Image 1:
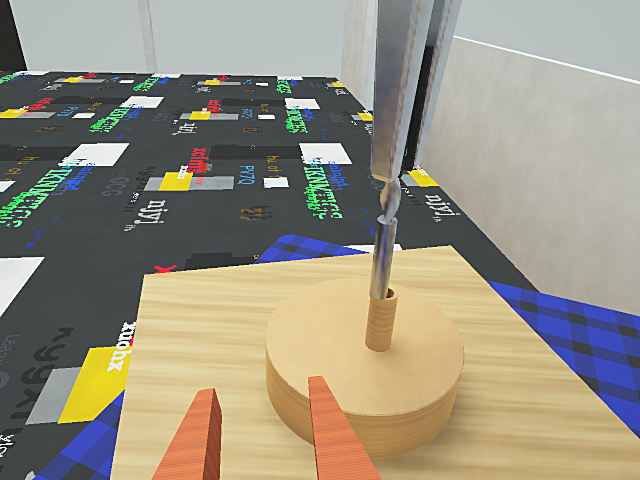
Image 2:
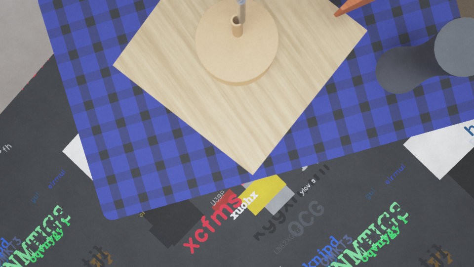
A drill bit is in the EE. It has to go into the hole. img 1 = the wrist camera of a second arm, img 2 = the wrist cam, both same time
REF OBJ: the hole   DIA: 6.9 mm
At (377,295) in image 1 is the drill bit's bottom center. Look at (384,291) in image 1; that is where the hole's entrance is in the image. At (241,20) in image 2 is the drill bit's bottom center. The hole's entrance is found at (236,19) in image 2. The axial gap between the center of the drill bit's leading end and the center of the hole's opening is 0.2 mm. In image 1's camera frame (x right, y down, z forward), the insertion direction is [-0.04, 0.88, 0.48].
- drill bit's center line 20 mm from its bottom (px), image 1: (383,248)
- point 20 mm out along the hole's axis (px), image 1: (391,244)
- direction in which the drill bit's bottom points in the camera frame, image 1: [-0.04, 0.87, 0.49]
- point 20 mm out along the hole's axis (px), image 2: (235,7)
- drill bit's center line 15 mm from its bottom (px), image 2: (241,11)
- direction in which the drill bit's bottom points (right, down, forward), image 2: [0.02, -0.03, 1.00]
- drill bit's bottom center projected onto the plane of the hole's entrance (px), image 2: (241,20)
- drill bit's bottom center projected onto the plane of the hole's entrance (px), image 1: (377,296)
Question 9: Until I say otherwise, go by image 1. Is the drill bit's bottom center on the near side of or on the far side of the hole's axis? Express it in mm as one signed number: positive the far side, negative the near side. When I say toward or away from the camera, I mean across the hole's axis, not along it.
-3.2
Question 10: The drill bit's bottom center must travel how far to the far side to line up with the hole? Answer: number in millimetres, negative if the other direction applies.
3.2
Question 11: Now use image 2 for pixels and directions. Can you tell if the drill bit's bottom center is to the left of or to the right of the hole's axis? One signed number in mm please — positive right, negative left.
3.8
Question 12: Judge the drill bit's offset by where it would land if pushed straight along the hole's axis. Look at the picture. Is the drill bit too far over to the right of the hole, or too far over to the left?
right
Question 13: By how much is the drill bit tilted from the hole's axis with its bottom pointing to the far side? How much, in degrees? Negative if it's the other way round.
0
